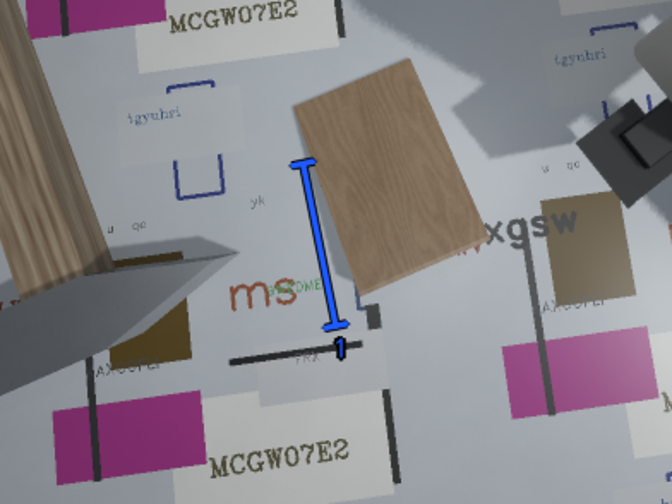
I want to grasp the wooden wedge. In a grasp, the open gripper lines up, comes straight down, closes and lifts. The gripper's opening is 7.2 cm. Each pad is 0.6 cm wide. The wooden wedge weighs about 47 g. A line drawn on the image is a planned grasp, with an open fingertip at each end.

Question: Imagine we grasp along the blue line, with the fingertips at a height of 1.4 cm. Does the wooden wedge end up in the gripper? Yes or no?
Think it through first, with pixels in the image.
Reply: Open fingertips: [302, 163] and [335, 325]
Way in: clear.
Between the pads: nothing. They close 0.3 cm to the side of it.
Answer: No
